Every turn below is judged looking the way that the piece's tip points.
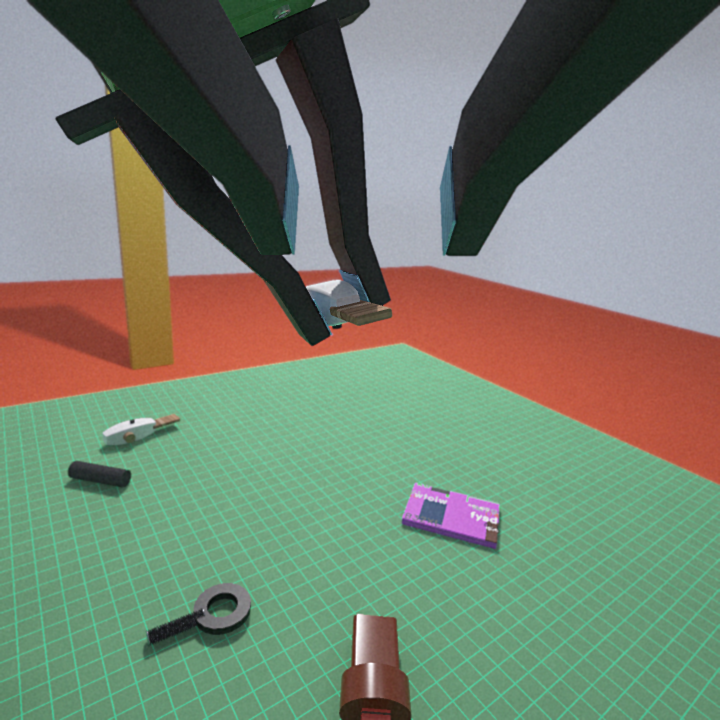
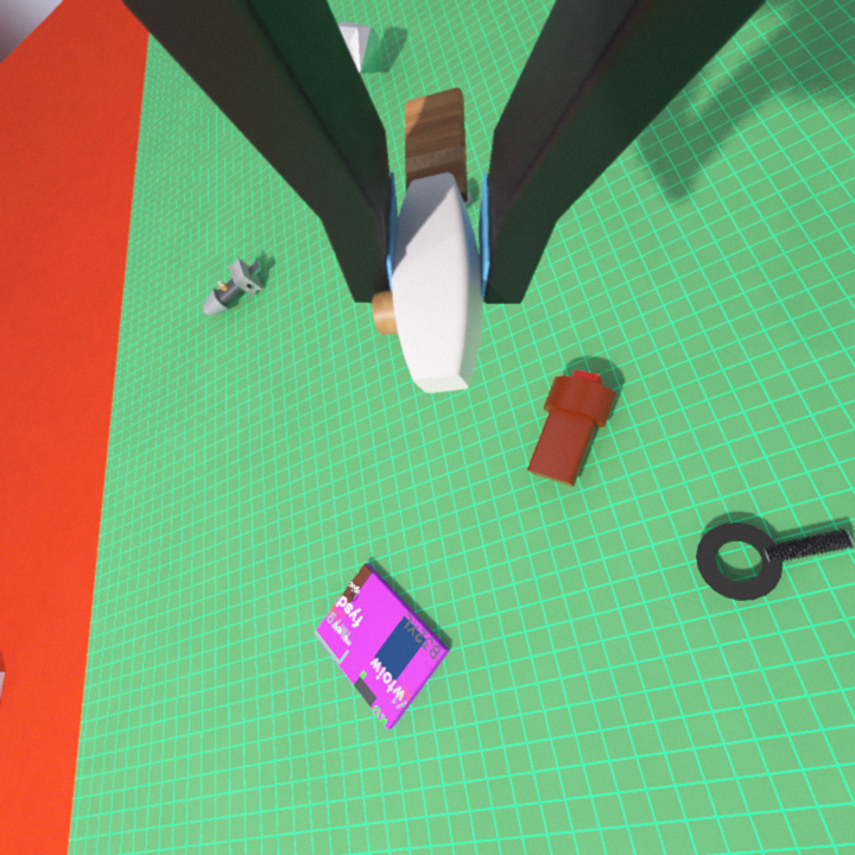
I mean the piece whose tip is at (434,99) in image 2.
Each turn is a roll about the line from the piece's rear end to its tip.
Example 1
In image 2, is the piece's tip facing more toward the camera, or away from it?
Away

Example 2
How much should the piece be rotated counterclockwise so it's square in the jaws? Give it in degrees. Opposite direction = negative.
-17

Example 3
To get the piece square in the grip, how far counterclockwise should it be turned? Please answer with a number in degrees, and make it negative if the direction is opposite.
-17
